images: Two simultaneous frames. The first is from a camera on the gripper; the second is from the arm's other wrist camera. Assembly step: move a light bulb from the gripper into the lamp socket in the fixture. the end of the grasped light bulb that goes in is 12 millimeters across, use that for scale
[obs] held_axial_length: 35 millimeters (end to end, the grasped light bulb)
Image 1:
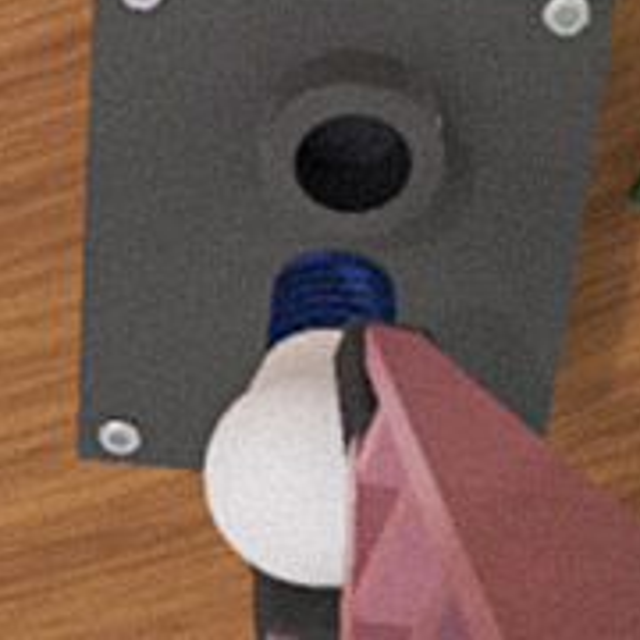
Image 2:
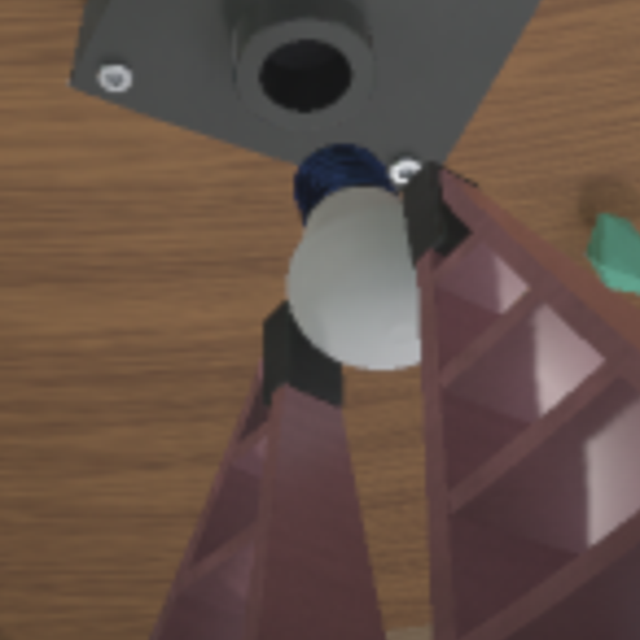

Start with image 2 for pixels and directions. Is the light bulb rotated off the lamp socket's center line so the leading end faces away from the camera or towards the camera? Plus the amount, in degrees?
8° away
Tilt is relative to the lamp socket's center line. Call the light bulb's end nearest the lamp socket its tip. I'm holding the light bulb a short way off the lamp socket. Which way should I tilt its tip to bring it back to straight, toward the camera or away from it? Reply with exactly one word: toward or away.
toward
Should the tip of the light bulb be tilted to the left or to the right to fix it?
The tip should be tilted to the right.
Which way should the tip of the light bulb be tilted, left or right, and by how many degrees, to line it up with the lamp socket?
Right, 6 degrees
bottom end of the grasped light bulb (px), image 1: (334, 290)
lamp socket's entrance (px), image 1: (353, 164)
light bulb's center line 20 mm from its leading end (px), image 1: (327, 437)
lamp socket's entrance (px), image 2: (305, 76)
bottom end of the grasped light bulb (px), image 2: (338, 180)
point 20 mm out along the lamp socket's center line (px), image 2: (316, 157)
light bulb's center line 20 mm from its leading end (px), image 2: (372, 262)
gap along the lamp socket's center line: 25.1 mm
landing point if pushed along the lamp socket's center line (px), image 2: (323, 76)
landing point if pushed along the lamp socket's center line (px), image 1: (331, 170)
